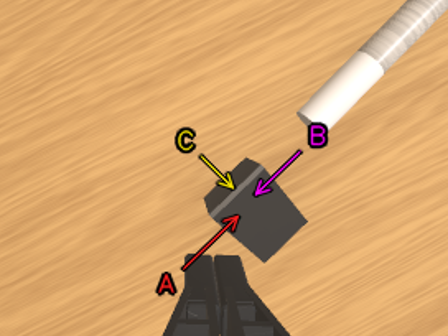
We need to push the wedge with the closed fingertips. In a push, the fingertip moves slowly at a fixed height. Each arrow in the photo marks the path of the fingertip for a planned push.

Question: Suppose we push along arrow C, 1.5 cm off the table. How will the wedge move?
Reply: It slides along with almost no turn.
